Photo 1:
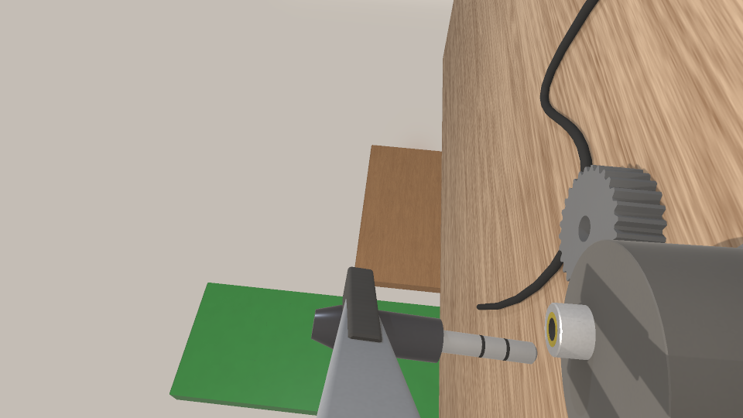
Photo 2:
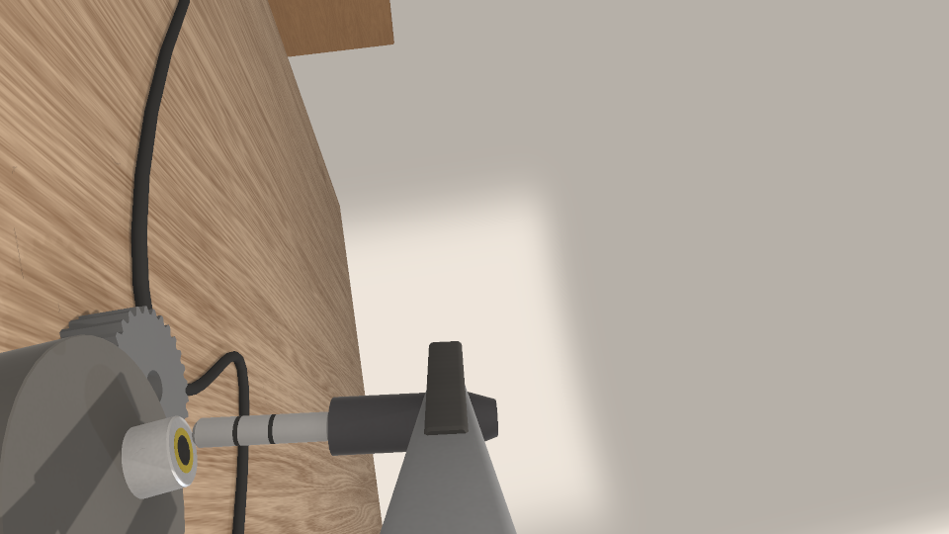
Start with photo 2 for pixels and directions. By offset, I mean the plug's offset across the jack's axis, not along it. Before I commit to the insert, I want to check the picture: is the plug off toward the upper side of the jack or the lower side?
It's off toward the upper side in the picture.

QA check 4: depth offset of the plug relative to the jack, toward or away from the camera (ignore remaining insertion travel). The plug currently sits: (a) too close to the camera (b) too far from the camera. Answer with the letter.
a

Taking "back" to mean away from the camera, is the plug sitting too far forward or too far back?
too far forward

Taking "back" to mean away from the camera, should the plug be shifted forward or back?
back

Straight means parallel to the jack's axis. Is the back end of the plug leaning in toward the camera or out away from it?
toward

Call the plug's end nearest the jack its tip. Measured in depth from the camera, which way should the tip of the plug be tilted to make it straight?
Toward the camera

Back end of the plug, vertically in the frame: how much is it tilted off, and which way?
12°, down

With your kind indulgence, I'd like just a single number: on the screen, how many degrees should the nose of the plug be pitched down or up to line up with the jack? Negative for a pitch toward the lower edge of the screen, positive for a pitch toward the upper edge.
-12°
